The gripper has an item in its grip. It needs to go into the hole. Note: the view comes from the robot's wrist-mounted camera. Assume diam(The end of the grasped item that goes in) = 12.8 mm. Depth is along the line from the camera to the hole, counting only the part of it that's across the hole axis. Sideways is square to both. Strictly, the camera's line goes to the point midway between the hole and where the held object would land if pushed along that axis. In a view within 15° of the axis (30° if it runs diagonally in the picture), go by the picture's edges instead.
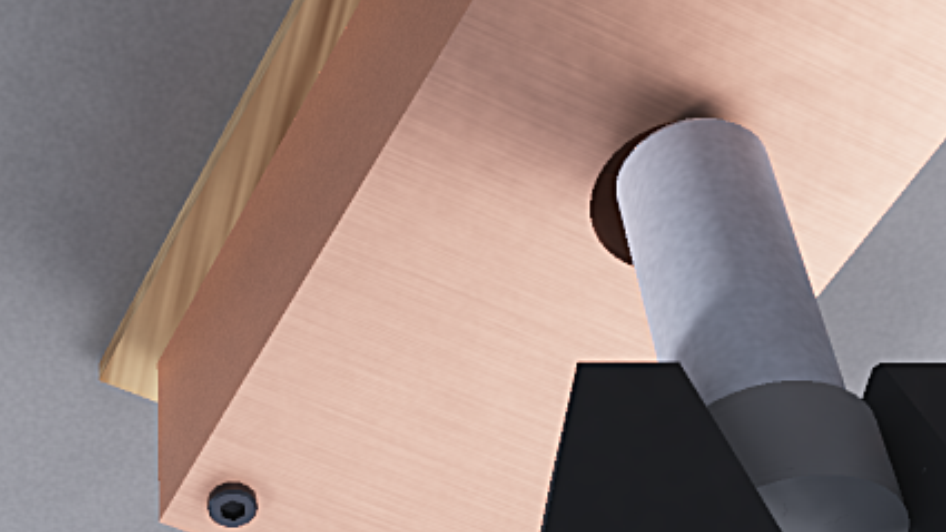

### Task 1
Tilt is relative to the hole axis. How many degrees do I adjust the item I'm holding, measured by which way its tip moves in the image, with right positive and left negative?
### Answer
-6°

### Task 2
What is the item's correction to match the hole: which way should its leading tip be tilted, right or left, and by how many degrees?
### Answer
Left, 6 degrees

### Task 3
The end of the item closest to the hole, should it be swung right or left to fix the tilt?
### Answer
It should be swung left.

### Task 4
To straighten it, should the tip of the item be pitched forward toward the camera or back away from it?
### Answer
The tip should be pitched back away from the camera.

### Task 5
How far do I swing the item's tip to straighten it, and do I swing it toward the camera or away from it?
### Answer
10°, away from the camera

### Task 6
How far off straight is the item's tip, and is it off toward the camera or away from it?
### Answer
10°, toward the camera

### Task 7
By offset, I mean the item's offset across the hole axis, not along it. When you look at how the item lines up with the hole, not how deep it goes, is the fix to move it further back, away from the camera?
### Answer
Yes

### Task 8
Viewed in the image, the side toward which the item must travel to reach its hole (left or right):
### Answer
Left

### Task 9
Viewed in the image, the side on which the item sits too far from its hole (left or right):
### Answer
Right
